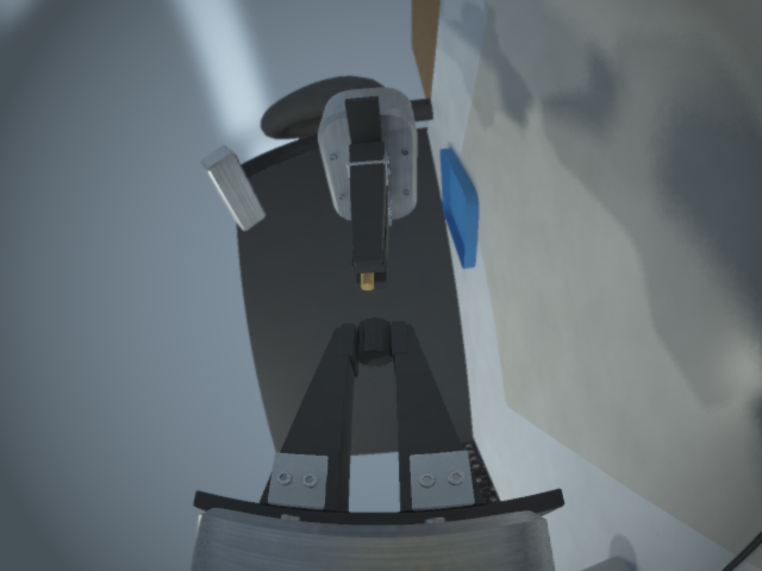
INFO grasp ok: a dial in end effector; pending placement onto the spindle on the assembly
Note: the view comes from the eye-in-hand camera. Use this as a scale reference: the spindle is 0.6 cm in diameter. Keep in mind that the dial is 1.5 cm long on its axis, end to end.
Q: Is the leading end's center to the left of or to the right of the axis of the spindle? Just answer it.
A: Right
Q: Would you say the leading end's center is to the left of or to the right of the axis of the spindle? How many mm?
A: 3.2 mm right
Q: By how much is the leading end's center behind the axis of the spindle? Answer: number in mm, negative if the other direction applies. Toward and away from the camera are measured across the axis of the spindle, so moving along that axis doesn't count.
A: -2.9
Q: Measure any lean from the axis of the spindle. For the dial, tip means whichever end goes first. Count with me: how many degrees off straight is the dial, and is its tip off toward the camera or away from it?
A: 8.6 degrees, away from the camera.
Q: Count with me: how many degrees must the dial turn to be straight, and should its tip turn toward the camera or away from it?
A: 8.6 degrees, toward the camera.
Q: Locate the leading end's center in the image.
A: (374, 327)
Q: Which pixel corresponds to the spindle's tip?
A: (367, 287)
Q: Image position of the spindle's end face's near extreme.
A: (367, 283)
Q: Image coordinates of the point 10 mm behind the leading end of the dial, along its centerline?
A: (374, 347)
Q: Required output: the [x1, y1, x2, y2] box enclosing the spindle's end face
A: [361, 283, 374, 290]
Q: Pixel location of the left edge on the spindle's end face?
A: (361, 287)
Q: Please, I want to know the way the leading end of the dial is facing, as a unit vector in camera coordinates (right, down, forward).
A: [-0.01, -0.77, 0.64]
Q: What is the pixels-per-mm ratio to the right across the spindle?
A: 2.1
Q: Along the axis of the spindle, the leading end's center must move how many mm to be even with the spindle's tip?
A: 22.2 mm
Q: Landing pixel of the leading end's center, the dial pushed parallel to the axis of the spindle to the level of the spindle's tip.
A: (374, 283)
